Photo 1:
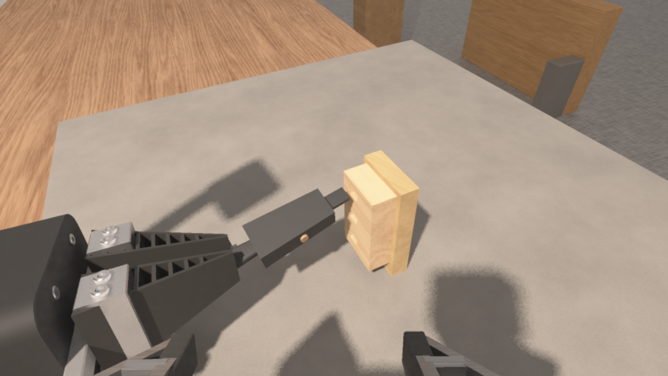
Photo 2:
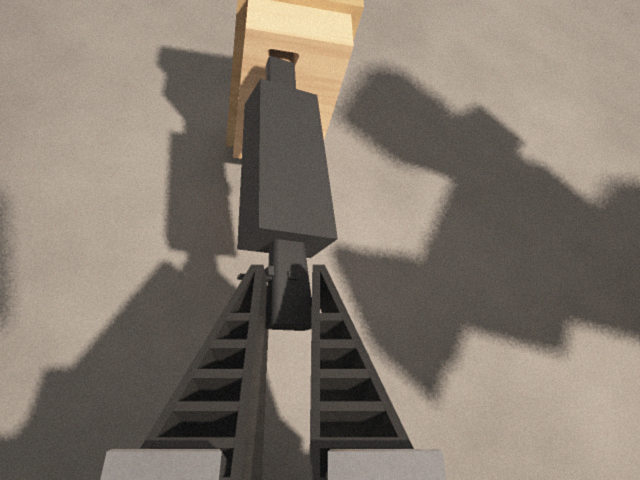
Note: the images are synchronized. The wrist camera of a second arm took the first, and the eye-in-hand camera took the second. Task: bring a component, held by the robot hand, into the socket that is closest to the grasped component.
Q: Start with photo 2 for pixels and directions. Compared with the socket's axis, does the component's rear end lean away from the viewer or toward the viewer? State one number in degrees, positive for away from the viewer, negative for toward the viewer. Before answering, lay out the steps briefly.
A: Leading end at (279, 64)
50 mm back along its center line: (286, 234)
If it were straight, that would be at (273, 217)
The difference has a component of 19.7 px away from the viewer
At about 2.41 px/mm, that's 19.7 / 2.41 = 8.2 mm
Its rear end leans asin(8.2 / 50) = 9° that way, so its leading end points toward the viewer
=> 9

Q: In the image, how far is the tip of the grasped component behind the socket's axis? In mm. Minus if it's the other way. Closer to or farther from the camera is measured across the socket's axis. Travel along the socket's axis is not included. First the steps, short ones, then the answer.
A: Photo 2: leading end at (279, 64), socket at (282, 58)
Photo 1: leading end at (345, 194), socket at (353, 194)
Let g be the gap along the axis, d the offset away from photo 2's camera, and s the offset to the right in photo 2
s ≈ -0.9 mm
In photo 2 it looks 1.5 mm out along the axis: 0.63 g + 0.78 d = 1.5
In photo 1 it looks 3.5 mm out along the axis: 0.94 g + 0.22 d - 0.27 s = 3.5
Solving: g = 3.7 mm, d = -1.1 mm
=> -1.1

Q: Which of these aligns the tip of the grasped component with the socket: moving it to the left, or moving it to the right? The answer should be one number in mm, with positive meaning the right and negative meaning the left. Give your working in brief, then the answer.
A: Leading end at (279, 64), socket at (282, 58)
Gap along the axis ≈ 3.8 mm
Pushed straight in, it lands at (279, 54)
Its miss has a component of 3.3 px to the left
Scale that way ≈ 3.65 px/mm
Offset = 3.3 / 3.65 = 0.9 mm
=> 0.9

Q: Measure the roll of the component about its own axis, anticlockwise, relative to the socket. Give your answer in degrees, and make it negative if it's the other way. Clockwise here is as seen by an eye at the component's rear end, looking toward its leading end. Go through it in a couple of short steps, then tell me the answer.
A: Across its leading end, its midline runs from (266, 60) to (291, 68)
Matched to the socket, that would run from (265, 62) to (293, 65)
So it's rolled about 16° clockwise
=> -16

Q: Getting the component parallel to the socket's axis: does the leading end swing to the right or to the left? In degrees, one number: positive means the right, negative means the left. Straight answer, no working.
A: 4

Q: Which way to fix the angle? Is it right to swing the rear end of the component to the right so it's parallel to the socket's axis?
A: No
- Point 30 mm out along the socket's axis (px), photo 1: (299, 214)
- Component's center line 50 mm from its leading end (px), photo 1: (258, 244)
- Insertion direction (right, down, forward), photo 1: [0.90, -0.32, 0.30]
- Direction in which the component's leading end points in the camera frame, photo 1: [0.84, -0.48, 0.25]
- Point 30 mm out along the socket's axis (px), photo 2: (280, 139)
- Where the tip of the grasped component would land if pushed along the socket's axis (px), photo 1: (352, 191)
